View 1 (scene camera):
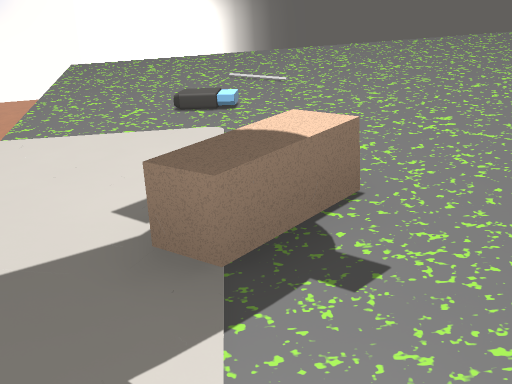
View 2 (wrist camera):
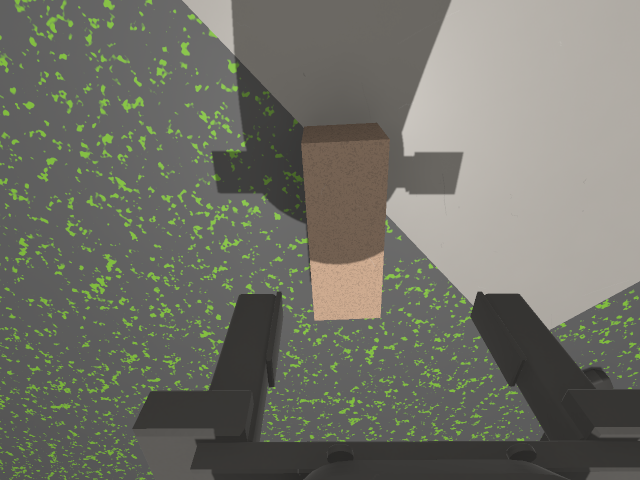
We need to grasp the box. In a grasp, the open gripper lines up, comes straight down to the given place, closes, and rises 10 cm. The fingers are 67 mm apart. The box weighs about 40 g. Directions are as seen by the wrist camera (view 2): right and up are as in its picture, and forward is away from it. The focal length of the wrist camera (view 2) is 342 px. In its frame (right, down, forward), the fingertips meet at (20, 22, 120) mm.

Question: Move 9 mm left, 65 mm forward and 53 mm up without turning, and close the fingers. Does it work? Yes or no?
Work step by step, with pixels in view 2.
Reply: Open fingertips: (278, 184) and (402, 184)
Their height above the table: 18 mm
Way in: clear.
The fingers overlap it by 20 mm from their tips.
Width at the pads: 39 mm
Once gripped, the pads press on it head-on.
Weight: about 40 g
Center of mass: (344, 226), 25 mm horizontally from the middle of where it's gripped
The pads can hold that.
Answer: Yes
